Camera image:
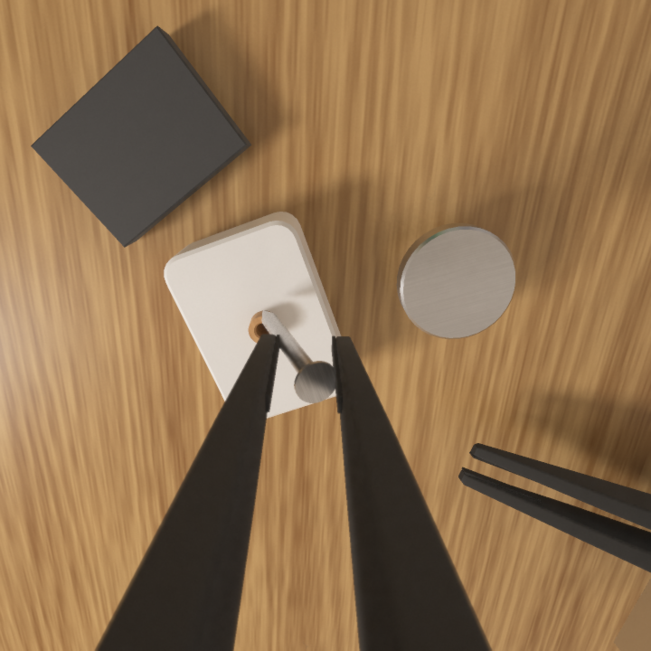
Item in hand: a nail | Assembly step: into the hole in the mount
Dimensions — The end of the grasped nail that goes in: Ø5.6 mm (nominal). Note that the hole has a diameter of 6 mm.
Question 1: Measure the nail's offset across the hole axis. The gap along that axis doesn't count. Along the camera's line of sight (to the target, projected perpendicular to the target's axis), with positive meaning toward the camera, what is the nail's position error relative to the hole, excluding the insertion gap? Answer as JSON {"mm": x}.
{"mm": 7.6}
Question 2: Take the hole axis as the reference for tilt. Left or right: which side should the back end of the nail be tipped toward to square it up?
Left
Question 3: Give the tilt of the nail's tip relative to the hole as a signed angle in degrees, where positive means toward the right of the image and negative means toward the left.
-20°
